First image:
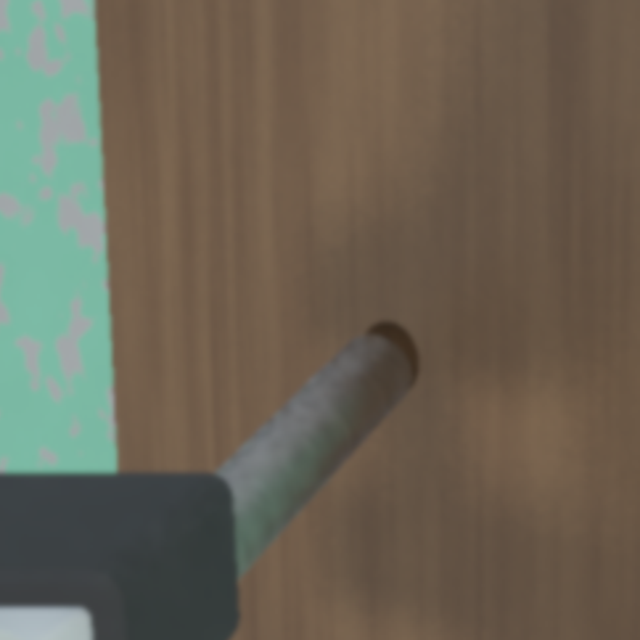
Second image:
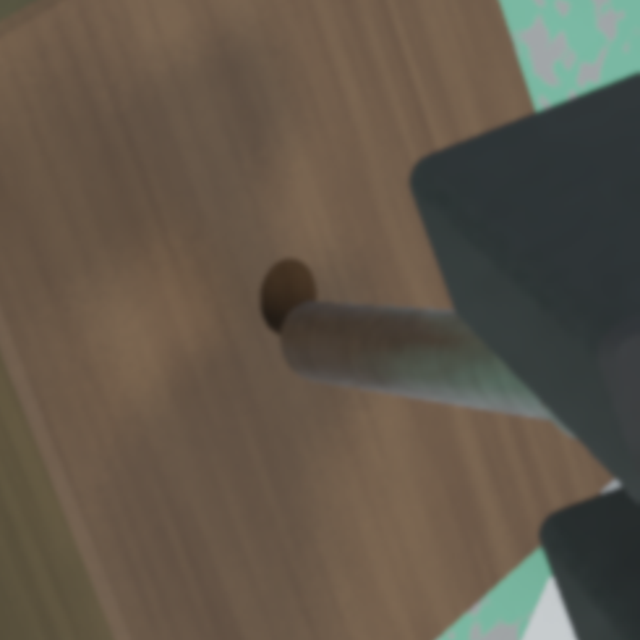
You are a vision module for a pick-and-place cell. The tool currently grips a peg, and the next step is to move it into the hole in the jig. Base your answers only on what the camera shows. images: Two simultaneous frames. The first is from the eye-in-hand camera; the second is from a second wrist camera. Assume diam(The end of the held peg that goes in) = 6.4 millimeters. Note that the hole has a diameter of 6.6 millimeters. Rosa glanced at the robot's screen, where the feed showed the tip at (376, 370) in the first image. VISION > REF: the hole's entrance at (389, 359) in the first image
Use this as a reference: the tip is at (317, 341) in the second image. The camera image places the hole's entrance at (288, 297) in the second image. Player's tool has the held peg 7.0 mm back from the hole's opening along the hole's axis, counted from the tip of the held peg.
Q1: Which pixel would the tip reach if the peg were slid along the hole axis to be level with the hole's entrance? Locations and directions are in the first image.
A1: (429, 359)

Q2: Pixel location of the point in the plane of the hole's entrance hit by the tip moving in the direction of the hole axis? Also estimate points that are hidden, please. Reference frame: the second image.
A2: (255, 327)

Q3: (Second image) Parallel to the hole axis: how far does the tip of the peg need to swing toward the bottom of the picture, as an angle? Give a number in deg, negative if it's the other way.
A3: -3

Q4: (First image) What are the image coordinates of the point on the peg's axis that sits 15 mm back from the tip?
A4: (296, 452)

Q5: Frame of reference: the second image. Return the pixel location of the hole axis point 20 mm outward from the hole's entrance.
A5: (484, 335)

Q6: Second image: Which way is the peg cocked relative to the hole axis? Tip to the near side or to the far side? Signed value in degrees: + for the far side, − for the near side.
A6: +22

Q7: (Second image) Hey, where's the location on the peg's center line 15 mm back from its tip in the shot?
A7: (409, 351)

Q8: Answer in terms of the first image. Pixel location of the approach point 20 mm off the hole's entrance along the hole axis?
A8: (223, 392)

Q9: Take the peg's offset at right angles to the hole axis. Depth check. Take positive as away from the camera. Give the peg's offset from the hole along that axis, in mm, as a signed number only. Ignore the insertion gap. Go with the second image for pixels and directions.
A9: -3.2
